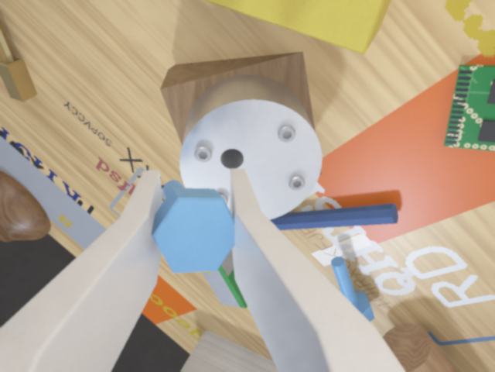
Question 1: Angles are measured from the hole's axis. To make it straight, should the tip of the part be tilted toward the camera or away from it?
The tip should be tilted 21° toward the camera.

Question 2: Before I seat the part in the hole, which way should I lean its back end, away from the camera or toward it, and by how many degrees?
Away from the camera, by 21 degrees.

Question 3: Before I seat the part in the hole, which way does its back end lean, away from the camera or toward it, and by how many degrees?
Toward the camera, by 21 degrees.

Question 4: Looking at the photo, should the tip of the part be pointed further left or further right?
It should be pointed further right.

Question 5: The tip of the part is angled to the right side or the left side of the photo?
It is angled to the left side.

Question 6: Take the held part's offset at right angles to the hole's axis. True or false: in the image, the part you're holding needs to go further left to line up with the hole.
False

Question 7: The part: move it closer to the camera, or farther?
Closer
